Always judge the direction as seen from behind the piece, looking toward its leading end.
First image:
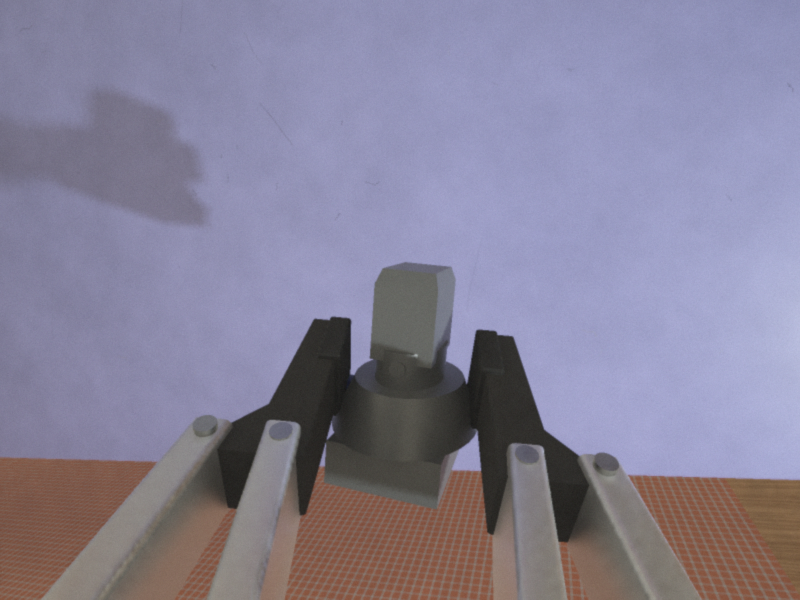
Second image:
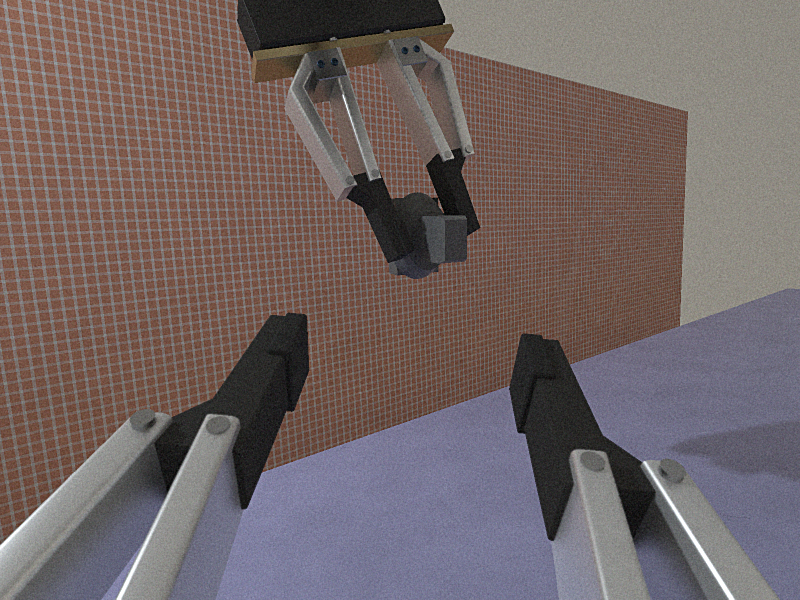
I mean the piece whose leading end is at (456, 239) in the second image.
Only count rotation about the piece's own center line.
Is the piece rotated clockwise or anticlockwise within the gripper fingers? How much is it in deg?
Anticlockwise, 14 degrees
